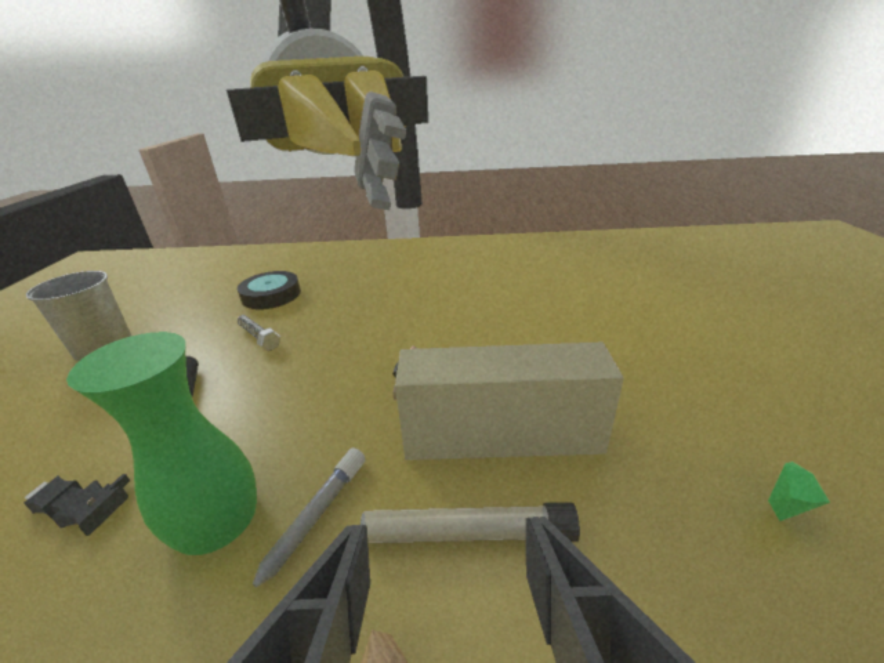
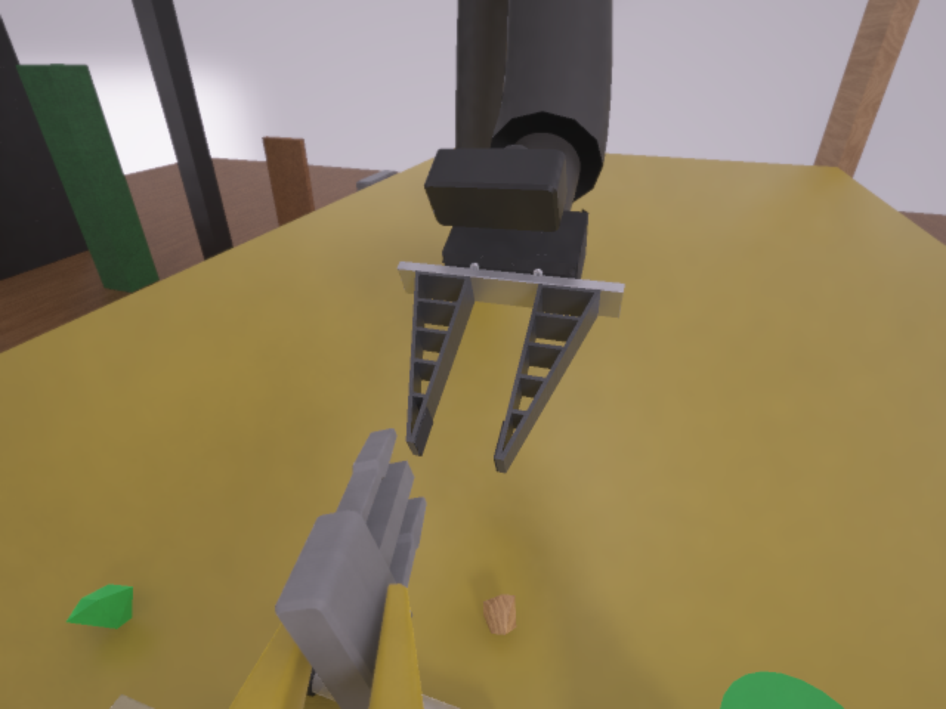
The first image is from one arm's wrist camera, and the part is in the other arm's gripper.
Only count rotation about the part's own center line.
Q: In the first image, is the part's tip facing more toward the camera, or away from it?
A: toward

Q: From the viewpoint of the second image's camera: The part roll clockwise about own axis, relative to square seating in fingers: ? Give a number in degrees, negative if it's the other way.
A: -17.5

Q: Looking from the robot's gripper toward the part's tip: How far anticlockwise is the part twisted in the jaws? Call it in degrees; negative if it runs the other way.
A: 17.5

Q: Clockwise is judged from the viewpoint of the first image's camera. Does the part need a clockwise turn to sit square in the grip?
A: no
